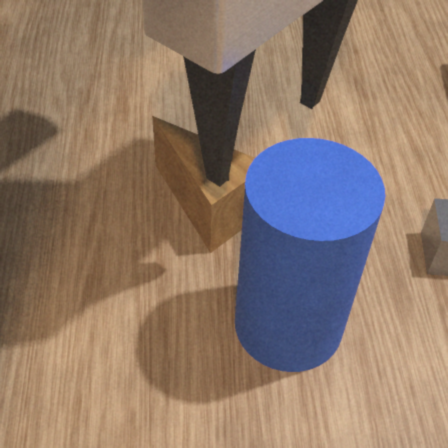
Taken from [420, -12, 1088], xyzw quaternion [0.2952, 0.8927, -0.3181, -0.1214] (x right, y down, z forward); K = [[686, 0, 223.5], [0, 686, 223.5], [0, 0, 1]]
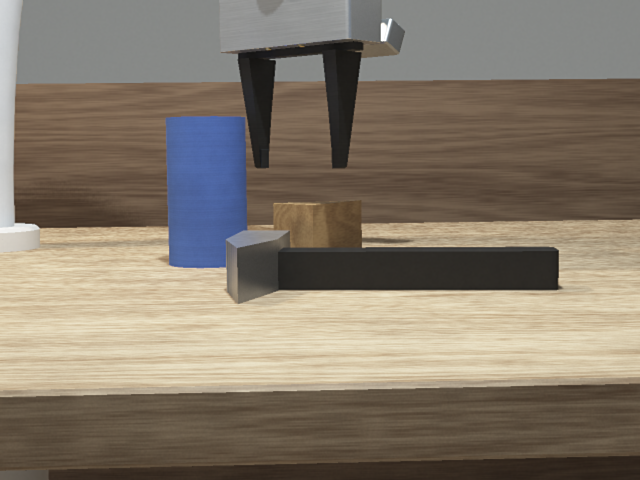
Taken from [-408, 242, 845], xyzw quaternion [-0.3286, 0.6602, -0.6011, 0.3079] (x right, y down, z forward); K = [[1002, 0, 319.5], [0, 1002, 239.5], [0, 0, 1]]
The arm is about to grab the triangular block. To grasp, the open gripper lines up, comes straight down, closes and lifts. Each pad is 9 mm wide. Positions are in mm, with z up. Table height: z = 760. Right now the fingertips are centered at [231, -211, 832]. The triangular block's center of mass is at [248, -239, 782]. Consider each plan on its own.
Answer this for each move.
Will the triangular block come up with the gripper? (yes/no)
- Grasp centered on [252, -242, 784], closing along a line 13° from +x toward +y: yes
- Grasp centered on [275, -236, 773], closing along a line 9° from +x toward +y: no
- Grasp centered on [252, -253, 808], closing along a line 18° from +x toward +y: no
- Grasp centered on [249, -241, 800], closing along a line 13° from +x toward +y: yes
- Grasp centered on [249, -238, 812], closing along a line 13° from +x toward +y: no
